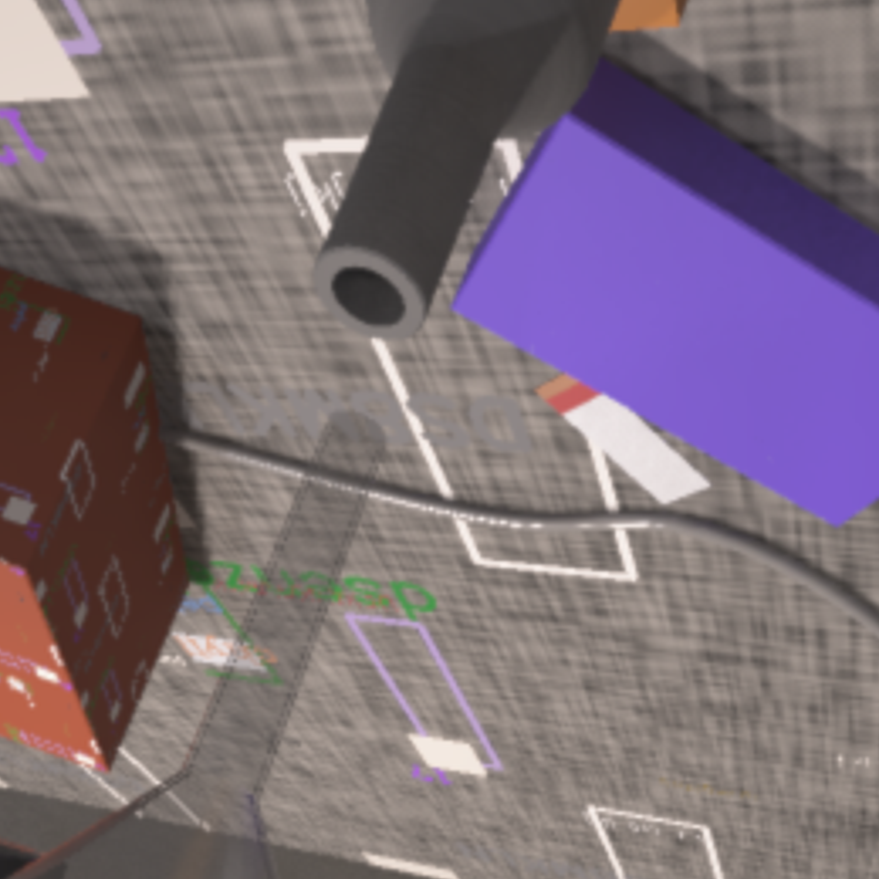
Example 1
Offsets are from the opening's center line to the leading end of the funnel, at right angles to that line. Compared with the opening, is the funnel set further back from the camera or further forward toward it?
Further forward

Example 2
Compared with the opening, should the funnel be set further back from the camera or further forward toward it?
Further back

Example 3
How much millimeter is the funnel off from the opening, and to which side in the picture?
5.3 mm to the right

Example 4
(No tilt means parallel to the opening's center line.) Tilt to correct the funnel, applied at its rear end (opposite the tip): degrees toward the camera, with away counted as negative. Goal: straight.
2°

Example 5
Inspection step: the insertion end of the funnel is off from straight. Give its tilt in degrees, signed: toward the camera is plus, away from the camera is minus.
2°
